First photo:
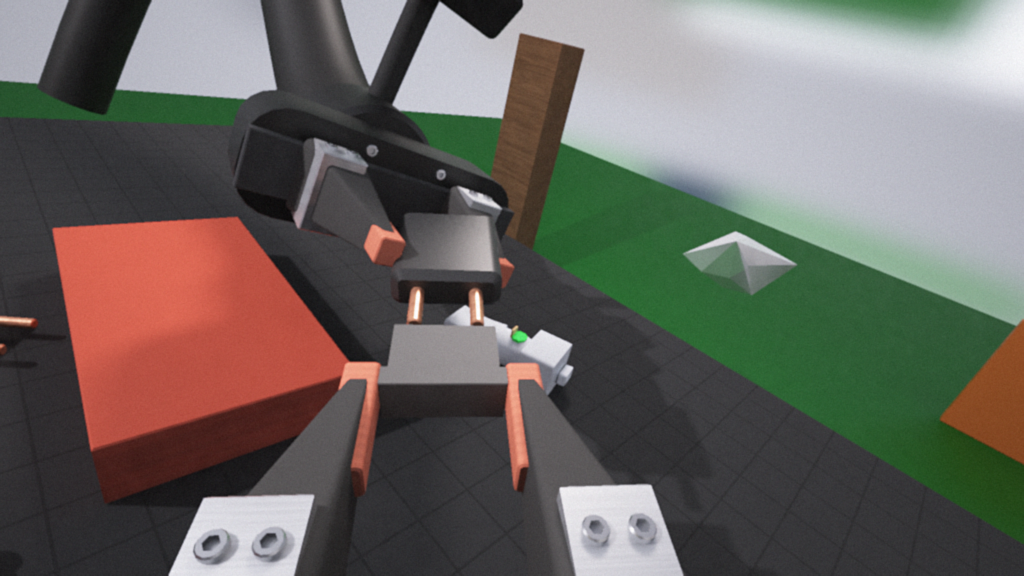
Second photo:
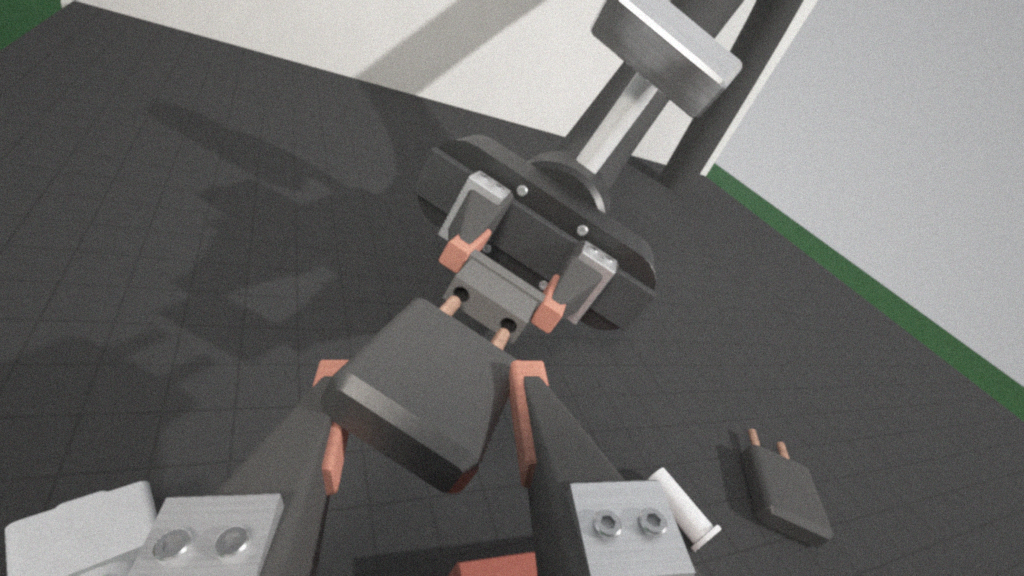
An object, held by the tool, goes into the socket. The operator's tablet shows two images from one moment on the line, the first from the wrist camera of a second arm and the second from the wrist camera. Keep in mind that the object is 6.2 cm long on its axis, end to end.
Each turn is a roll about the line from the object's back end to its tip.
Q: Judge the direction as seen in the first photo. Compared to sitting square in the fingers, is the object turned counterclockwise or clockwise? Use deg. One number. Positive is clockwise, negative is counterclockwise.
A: -26
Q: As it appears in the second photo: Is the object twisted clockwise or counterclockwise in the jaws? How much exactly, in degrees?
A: Clockwise, 26°
